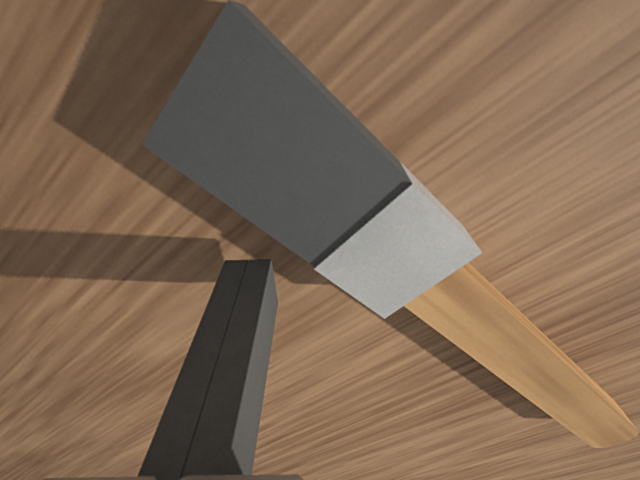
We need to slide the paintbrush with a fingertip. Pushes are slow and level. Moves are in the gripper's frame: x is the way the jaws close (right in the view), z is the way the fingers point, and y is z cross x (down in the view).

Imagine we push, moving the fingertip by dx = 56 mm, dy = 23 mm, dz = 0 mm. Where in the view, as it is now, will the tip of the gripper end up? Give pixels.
[442, 331]

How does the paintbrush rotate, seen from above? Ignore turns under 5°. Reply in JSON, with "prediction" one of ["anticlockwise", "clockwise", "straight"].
{"prediction": "straight"}
